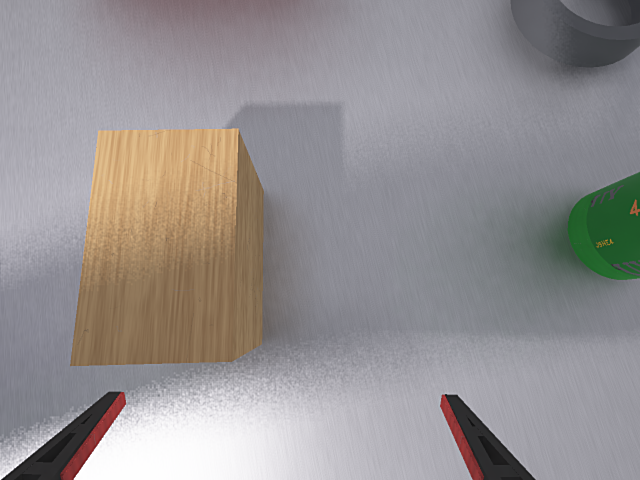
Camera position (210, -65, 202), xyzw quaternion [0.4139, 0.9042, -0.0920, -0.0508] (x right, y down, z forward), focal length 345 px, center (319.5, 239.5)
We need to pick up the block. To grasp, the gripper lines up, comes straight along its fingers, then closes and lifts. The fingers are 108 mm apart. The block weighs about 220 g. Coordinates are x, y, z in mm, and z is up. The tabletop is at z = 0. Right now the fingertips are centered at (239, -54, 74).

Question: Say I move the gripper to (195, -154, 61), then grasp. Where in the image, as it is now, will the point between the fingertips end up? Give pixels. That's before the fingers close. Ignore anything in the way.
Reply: (183, 151)

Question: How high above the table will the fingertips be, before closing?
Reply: 61 mm

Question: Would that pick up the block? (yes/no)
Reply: yes
